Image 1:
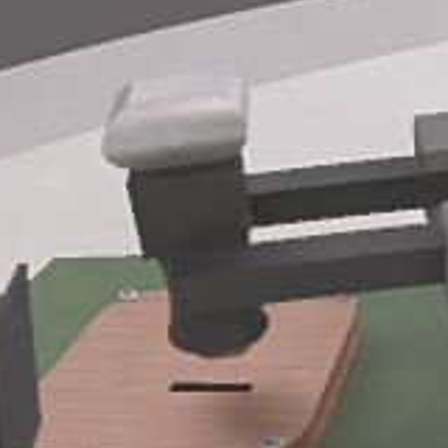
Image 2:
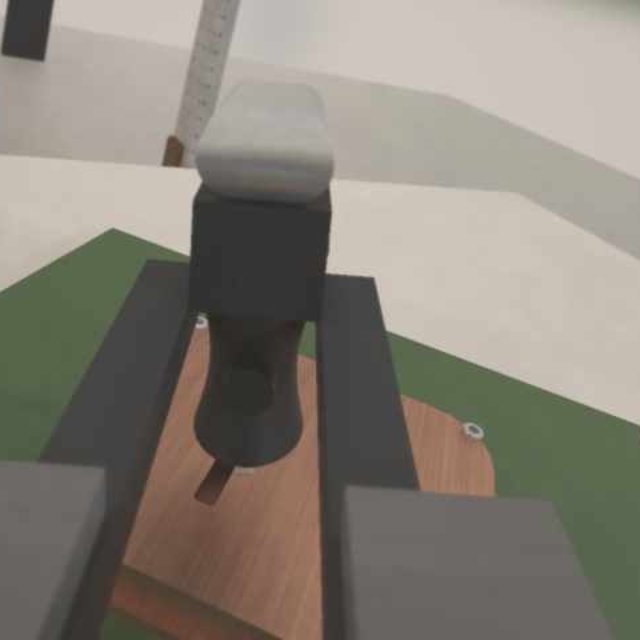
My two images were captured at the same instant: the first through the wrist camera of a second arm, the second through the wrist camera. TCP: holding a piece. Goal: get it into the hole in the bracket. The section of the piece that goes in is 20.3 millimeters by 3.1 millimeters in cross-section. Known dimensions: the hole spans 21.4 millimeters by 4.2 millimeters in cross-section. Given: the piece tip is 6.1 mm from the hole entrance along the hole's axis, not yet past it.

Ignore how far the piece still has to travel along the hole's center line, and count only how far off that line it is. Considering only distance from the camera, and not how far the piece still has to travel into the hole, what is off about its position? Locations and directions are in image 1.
It is too far from the camera

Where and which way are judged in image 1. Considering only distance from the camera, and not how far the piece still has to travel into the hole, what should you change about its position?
Move it closer to the camera

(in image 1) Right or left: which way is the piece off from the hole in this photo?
It's off to the right.

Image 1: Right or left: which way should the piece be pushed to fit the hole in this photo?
It should be pushed to the left.

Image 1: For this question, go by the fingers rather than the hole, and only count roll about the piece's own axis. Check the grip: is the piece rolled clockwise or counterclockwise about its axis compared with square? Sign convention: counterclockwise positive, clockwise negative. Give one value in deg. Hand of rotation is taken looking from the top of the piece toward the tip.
-0.1

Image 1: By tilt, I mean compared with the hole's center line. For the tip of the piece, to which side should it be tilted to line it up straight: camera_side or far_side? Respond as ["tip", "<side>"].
["tip", "camera_side"]

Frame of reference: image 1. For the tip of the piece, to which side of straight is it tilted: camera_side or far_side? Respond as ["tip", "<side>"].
["tip", "far_side"]

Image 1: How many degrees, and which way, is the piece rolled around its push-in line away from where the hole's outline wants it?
14.8° counterclockwise.

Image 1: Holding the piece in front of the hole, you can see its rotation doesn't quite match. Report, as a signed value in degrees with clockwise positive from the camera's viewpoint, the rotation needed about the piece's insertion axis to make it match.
+14.8 degrees

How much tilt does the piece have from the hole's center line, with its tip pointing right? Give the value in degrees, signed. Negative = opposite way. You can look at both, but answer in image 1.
+1.4
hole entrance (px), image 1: (210, 387)
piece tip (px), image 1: (224, 356)
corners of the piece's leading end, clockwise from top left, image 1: (207, 357), (241, 353), (241, 356), (207, 360)
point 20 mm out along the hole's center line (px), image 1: (196, 314)
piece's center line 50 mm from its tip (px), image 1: (188, 176)
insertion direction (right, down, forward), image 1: [0.08, 0.86, 0.50]
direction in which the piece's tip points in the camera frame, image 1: [0.07, 0.76, 0.64]
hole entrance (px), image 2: (224, 465)
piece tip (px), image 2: (246, 459)
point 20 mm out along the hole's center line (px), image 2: (247, 381)
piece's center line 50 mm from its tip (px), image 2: (264, 214)
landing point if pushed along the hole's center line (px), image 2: (238, 485)
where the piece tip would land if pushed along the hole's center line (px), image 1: (228, 378)
